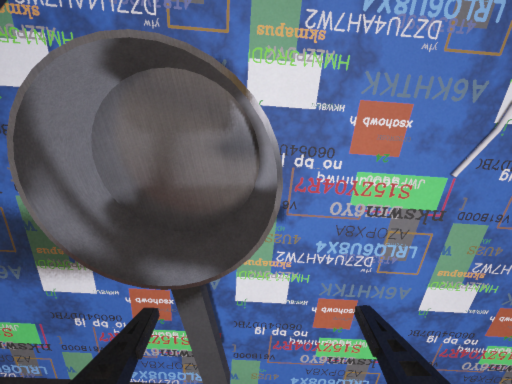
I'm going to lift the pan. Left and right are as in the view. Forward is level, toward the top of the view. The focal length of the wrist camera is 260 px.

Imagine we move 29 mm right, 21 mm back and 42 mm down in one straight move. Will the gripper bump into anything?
No
